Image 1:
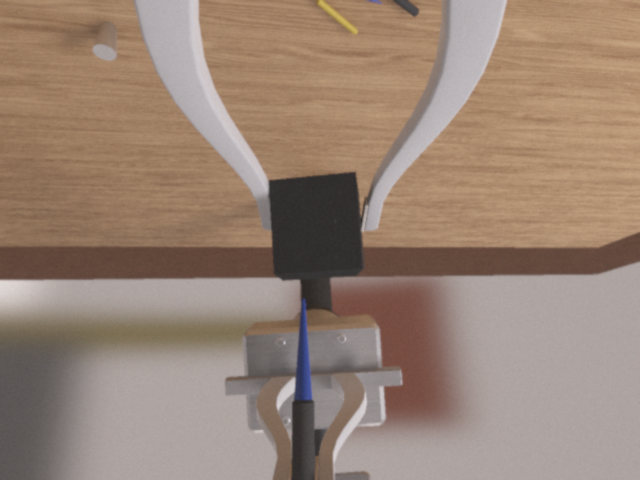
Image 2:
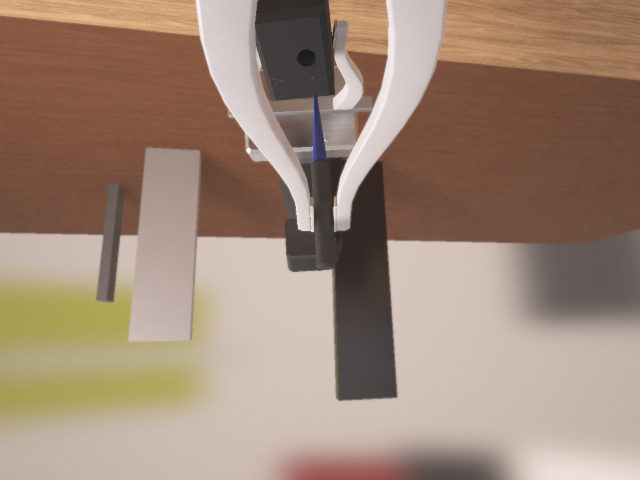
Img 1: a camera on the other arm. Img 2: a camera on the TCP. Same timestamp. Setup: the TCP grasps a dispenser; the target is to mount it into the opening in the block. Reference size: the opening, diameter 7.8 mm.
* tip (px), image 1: [303, 299]
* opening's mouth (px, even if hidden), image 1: [313, 277]
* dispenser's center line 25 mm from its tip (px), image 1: [303, 375]
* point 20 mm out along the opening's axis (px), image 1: [316, 331]
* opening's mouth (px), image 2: [306, 58]
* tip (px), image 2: [315, 94]
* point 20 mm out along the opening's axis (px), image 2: [305, 93]
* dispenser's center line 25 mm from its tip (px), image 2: [319, 146]
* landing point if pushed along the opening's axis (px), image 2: [315, 83]
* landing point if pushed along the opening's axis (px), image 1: [301, 279]

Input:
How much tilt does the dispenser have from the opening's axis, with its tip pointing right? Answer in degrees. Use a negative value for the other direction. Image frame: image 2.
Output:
-3

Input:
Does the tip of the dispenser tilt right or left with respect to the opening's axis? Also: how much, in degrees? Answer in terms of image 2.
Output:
left, 3°

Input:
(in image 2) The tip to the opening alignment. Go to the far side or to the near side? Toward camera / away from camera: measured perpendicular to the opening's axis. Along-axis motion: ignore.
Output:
near side

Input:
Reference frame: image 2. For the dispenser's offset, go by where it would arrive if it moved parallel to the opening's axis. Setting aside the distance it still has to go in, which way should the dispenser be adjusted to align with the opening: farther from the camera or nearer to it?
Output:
Nearer

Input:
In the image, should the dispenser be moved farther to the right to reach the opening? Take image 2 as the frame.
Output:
No

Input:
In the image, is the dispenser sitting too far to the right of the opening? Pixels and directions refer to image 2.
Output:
Yes

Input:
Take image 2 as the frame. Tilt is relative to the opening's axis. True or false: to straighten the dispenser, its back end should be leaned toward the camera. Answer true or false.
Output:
true

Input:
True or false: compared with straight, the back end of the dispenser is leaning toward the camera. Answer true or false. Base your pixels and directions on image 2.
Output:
false

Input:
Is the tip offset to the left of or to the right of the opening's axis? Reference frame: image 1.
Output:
left

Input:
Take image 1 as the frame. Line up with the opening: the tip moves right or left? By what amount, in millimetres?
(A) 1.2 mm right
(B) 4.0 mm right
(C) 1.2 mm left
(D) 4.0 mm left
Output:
B

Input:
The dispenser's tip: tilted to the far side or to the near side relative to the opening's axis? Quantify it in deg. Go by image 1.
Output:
far side, 10°

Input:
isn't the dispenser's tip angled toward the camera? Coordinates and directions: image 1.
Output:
no
